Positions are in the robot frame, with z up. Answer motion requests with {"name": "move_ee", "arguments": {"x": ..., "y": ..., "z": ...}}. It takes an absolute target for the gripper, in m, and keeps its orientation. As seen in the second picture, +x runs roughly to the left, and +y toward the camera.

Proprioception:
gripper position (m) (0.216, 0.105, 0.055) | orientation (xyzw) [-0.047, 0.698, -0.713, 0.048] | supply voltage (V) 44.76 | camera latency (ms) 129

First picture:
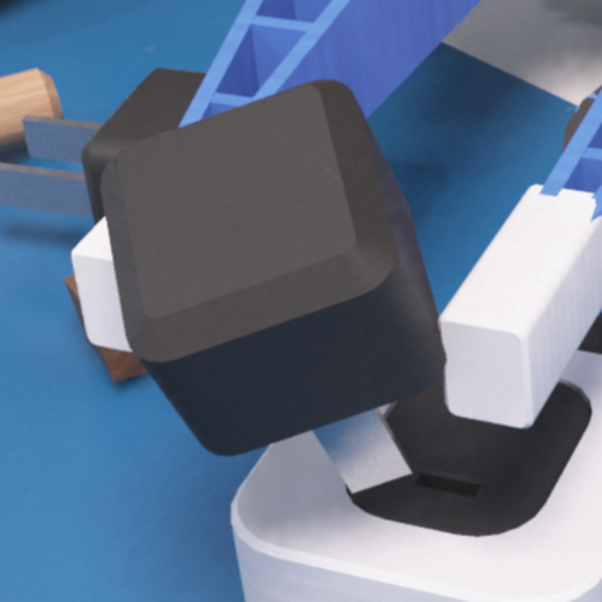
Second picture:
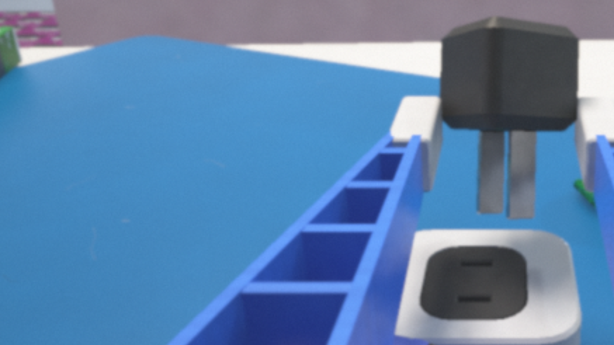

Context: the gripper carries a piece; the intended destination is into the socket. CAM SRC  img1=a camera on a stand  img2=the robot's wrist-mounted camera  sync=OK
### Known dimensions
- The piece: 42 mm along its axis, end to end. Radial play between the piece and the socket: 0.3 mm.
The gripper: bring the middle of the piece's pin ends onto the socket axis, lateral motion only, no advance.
{"name": "move_ee", "arguments": {"x": 0.221, "y": 0.116, "z": 0.055}}

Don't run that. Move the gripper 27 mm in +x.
{"name": "move_ee", "arguments": {"x": 0.243, "y": 0.105, "z": 0.055}}
